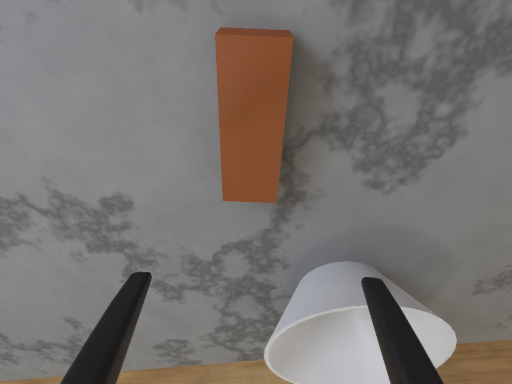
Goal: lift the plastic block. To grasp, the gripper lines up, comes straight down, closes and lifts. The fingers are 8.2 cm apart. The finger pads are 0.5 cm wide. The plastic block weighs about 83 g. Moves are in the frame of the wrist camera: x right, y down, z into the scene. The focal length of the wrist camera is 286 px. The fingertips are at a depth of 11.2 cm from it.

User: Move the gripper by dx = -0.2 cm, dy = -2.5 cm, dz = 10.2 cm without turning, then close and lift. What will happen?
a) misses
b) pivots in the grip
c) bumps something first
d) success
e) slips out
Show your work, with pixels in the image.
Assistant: Open fingertips: (198, 201) and (308, 203)
Their height above the table: 1.4 cm
Way in: clear.
Between the pads: nothing. They close 0.5 cm to the side of it.
Answer: a
